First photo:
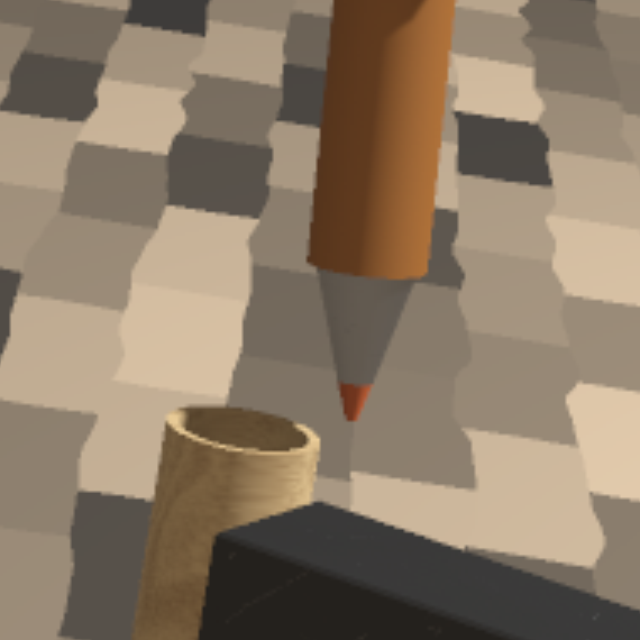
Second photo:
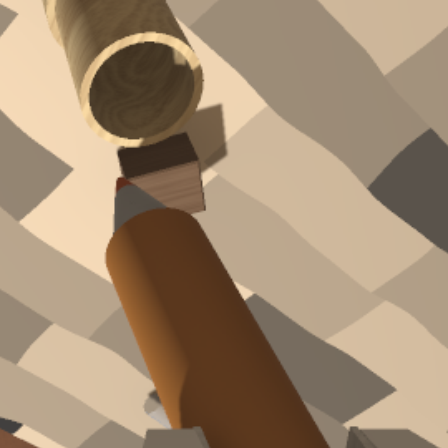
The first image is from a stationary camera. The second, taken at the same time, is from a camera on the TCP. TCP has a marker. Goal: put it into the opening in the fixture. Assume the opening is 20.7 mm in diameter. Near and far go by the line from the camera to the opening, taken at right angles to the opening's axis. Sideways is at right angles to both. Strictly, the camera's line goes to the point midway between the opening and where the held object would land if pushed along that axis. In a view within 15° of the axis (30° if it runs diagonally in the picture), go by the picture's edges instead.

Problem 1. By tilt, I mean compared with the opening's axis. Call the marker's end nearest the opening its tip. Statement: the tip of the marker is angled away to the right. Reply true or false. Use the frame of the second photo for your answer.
false
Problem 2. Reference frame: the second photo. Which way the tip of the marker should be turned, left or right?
It should be turned to the right.
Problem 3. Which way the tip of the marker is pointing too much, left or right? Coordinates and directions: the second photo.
It points too much to the left.
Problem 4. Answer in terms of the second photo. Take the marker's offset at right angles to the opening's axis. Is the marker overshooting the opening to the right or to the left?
left
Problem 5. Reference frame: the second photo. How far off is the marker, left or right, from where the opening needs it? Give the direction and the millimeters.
9.7 mm left
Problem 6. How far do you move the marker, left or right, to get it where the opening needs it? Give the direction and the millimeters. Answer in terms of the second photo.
9.7 mm right
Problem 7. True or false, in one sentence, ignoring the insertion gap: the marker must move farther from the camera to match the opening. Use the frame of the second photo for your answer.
False, it must not move farther from the camera.
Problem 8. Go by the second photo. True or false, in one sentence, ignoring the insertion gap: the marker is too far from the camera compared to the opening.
True, it is too far from the camera.
